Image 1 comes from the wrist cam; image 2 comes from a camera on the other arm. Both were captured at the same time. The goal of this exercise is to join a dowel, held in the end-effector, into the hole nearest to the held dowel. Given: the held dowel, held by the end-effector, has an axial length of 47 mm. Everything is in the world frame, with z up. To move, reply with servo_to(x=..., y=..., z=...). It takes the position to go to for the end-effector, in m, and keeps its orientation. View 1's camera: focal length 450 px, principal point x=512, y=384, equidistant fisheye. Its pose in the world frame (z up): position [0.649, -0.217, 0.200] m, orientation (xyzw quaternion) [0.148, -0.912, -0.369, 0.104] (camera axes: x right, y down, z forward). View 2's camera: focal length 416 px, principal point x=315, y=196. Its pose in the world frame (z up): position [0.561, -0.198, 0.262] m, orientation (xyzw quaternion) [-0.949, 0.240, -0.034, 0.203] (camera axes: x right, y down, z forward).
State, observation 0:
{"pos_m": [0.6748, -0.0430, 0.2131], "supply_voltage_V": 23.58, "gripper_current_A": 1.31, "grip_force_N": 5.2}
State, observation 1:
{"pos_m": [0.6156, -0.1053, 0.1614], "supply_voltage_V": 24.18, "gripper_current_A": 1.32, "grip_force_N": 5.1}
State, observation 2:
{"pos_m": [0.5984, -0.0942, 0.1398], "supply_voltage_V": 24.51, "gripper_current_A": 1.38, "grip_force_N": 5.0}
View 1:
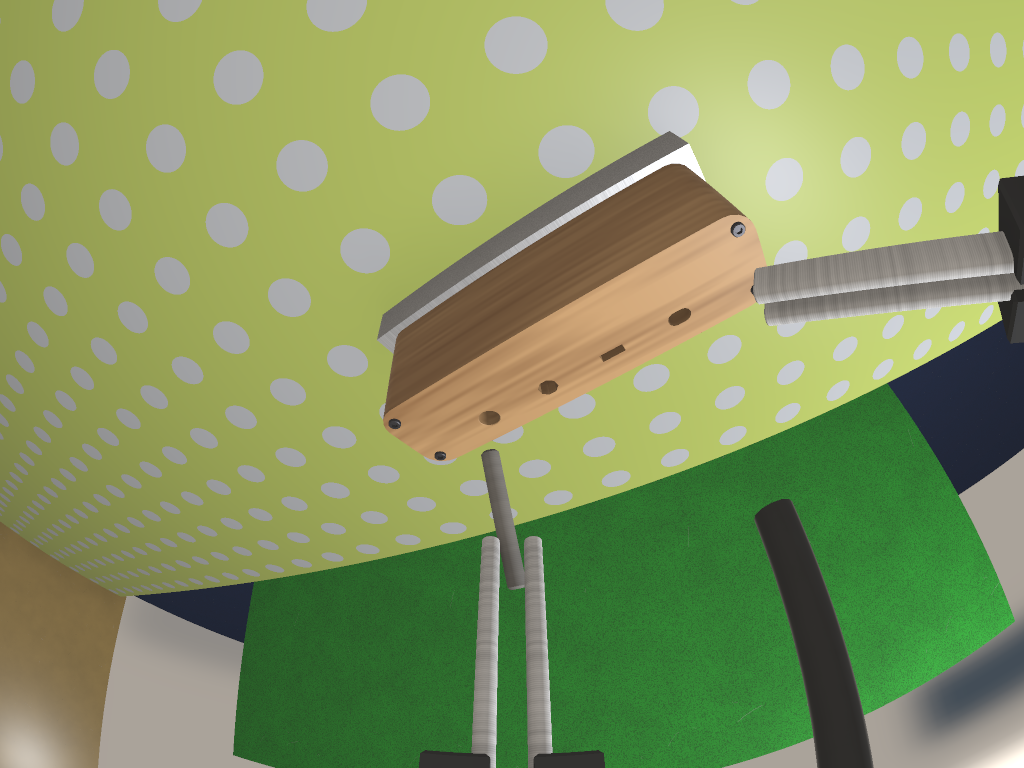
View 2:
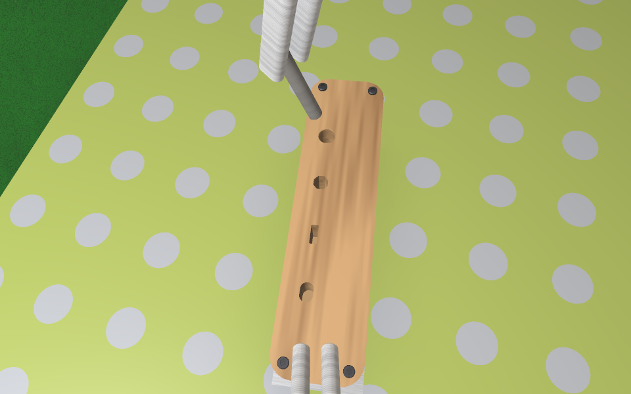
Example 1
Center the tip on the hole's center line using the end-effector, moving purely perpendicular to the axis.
servo_to(x=0.6001, y=-0.1005, z=0.1398)
